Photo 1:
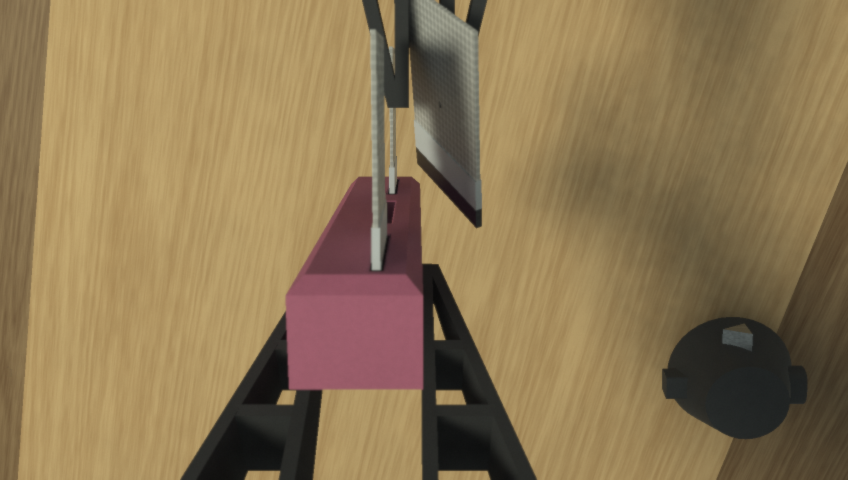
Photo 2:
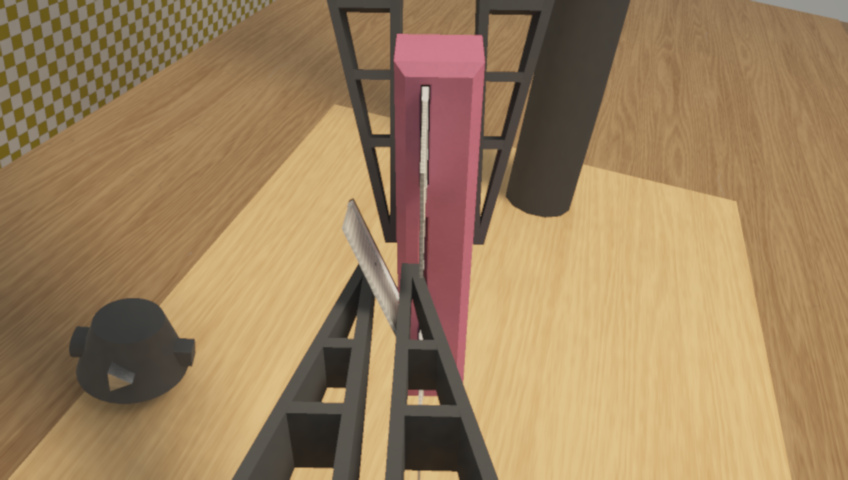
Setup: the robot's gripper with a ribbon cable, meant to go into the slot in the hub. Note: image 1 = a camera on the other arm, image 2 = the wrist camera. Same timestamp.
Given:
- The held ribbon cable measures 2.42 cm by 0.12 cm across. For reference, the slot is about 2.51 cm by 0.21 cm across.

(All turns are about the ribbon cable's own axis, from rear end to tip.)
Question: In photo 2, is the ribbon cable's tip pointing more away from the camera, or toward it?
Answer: Away
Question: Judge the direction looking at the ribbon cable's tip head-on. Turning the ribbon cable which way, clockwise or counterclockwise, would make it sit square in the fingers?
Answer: Counterclockwise
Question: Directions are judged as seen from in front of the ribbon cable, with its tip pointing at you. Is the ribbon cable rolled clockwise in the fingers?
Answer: Yes
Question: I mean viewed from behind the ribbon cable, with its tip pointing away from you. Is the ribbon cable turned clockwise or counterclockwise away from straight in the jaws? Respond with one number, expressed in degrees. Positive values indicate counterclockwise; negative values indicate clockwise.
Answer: +26
